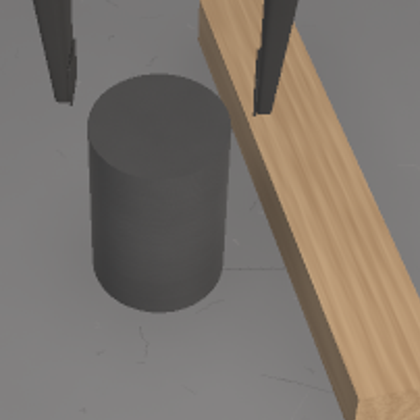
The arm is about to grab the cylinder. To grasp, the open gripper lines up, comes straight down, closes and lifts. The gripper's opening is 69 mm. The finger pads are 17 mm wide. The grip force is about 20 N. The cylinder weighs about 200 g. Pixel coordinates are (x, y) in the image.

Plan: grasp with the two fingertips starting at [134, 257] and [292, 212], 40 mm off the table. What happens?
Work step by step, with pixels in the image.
Way in: a finger hits the cylinder at [129, 174].
Answer: A finger hits the cylinder on the way in.
